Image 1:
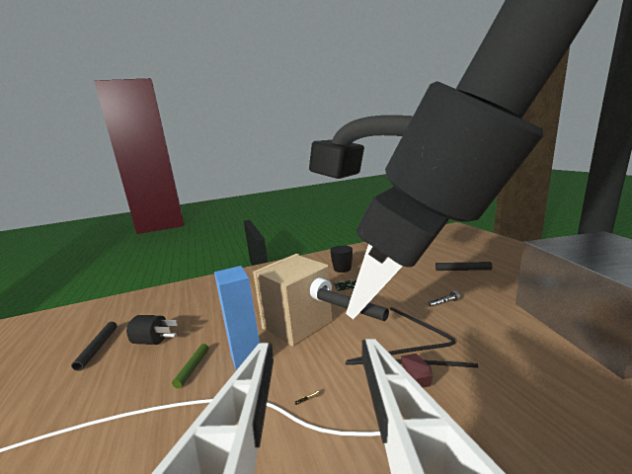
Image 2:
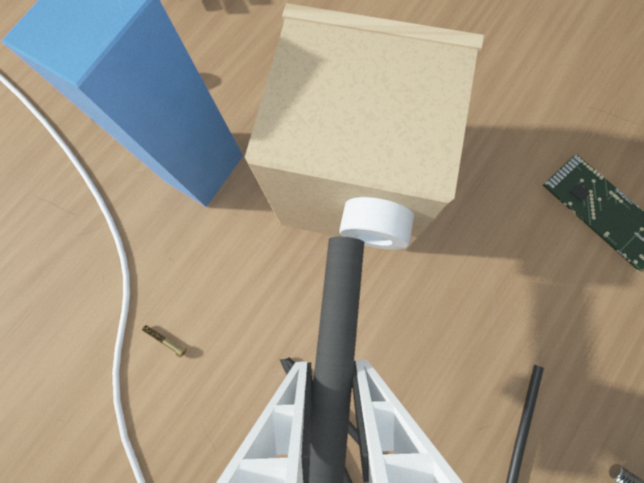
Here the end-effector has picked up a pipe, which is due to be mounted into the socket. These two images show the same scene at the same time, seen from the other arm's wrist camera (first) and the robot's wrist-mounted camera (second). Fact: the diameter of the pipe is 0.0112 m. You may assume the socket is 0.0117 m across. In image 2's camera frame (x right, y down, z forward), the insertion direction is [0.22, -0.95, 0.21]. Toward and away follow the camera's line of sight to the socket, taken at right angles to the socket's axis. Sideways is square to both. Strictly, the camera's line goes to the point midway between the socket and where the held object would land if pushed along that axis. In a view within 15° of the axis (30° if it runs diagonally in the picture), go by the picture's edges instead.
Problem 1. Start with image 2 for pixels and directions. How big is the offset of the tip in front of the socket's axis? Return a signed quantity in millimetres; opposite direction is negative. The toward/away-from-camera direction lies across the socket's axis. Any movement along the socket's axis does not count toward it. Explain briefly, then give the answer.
Image 2: tip at [346, 241], socket at [373, 239]
Image 1: tip at [320, 293], socket at [324, 291]
Let g be the gap along the axis, d the offset away from image 2's camera, and s the offset to the right in image 2
s ≈ -8.1 mm
In image 2 it looks 2.1 mm out along the axis: 0.97 g + 0.24 d + 0.01 s = 2.1
In image 1 it looks 4.0 mm across the axis (down is positive): 0.78 d - 0.62 s = 4.0
Solving: g = 2.6 mm, d = -1.3 mm
Answer: 1.3
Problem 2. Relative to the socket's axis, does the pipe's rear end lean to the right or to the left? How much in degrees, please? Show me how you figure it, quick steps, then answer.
Tip at [346, 241]
50 mm back along its center line: [329, 412]
If it were straight, that would be at [310, 409]
The difference has a component of 20.1 px to the right
At about 3.55 px/mm, that's 20.1 / 3.55 = 5.7 mm
Its rear end leans asin(5.7 / 50) = 7° that way, so its tip points to the left
Answer: Right, 7°
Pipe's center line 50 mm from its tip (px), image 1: [364, 307]
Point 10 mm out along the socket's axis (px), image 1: [331, 294]
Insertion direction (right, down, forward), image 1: [-0.68, -0.18, 0.72]
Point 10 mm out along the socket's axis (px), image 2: [367, 270]
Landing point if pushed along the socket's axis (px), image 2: [348, 233]
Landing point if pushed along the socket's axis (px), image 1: [318, 293]
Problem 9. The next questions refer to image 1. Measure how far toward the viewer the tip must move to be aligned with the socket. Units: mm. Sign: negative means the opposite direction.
-7.2
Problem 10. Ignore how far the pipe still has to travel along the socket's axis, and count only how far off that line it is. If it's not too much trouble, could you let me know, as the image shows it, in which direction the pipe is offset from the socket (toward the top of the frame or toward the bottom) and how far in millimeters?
Toward the bottom of the frame, 4.0 mm
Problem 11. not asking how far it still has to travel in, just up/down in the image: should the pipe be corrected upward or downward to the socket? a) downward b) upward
b
